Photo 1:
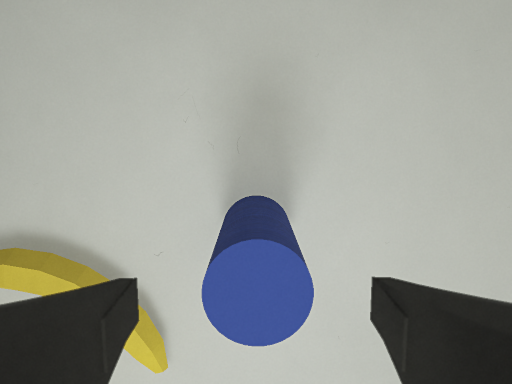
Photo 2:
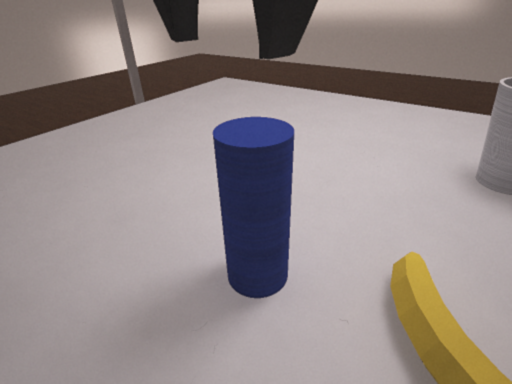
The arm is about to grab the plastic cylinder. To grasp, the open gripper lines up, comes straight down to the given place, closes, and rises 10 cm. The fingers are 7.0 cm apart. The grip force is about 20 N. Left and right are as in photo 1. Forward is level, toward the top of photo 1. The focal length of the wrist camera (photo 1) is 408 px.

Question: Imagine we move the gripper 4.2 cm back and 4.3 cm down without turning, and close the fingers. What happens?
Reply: The fingers miss it, and close on air.
